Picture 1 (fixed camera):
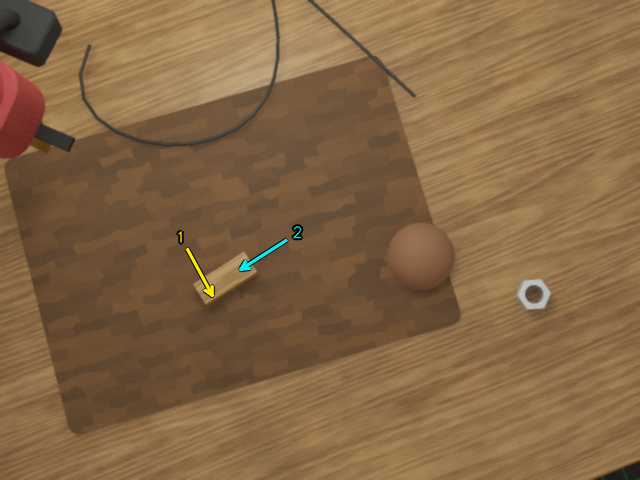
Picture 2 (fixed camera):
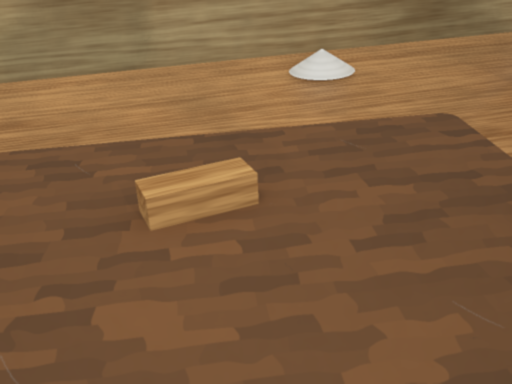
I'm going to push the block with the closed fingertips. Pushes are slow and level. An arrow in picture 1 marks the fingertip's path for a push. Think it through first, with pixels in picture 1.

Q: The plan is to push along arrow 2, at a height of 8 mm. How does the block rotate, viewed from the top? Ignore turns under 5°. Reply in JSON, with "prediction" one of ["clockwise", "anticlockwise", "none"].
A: Center of mass: [226, 278]
Path: [286, 240] to [240, 269]
The line of the push goes through the center of mass.
That leaves almost no lever to turn it.
Answer: {"prediction": "none"}
